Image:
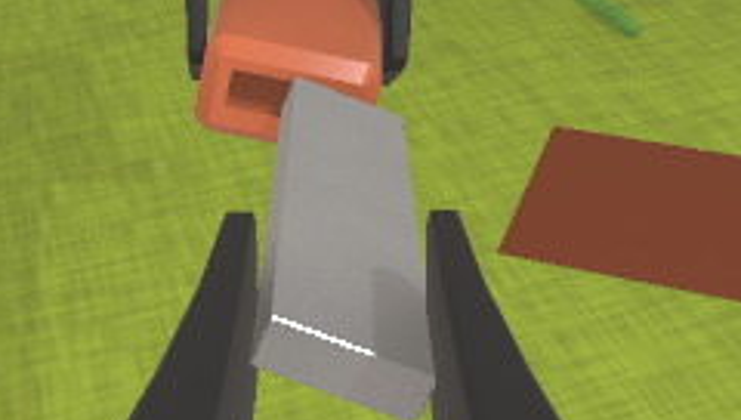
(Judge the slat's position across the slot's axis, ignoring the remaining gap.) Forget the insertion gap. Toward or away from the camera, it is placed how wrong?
Too far away from the camera
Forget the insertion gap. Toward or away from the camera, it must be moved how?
Toward the camera
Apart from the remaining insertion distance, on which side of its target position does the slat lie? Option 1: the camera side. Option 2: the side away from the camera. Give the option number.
2
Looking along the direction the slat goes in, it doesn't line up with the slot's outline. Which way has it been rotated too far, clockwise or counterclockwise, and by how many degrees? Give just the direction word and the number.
clockwise 10
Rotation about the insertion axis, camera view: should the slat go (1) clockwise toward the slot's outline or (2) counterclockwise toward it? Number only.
2
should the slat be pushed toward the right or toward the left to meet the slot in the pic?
toward the left
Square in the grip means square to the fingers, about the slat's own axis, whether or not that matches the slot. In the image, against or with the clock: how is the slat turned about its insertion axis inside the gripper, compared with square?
with the clock
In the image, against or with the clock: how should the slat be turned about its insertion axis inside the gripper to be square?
against the clock
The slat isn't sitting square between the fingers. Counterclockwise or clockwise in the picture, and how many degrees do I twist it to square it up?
Counterclockwise, 23°
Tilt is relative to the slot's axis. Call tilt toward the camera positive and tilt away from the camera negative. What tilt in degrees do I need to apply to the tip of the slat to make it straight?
+8°
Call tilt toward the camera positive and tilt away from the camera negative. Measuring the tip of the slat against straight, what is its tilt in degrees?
-8°
